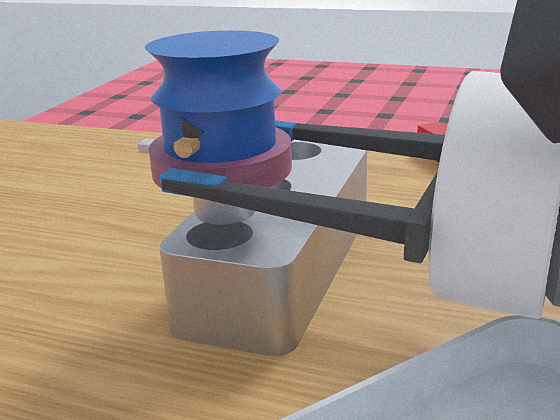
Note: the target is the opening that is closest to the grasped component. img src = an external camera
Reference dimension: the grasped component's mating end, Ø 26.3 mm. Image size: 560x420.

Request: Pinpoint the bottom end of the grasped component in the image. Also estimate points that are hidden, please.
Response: (225, 211)
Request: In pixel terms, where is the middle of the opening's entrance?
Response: (219, 234)
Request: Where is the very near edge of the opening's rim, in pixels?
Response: (220, 249)
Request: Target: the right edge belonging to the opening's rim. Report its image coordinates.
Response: (252, 231)
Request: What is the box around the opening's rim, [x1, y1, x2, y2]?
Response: [186, 219, 252, 249]
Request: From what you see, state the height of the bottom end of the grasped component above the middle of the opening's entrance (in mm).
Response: 5.1 mm
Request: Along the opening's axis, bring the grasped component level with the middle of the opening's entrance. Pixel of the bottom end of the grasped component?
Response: (226, 222)
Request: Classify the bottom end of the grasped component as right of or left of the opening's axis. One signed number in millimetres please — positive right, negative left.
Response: +3.2
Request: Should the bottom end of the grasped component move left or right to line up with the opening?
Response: left
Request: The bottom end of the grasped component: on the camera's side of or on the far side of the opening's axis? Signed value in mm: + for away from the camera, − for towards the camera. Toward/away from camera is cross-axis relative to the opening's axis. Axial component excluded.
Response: +10.5
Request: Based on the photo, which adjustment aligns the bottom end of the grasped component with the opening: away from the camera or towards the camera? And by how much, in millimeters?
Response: towards, 10.5 mm
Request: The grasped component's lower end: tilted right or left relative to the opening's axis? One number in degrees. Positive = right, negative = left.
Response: 0
